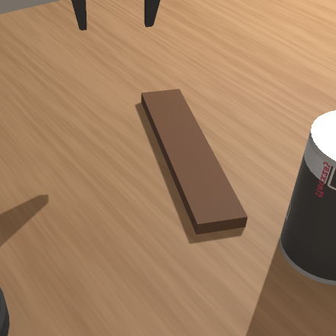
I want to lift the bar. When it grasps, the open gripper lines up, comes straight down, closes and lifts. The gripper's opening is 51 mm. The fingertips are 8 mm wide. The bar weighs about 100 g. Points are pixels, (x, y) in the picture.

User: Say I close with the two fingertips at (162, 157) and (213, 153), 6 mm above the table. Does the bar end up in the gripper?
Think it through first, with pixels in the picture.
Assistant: Way in: clear.
The fingers overlap it by 6 mm from their tips.
Width at the pads: 43 mm
Once gripped, the pads press on it head-on.
Weight: about 100 g
Center of mass: (186, 150), 7 mm horizontally from the middle of where it's gripped
The pads can hold that.
Answer: Yes.
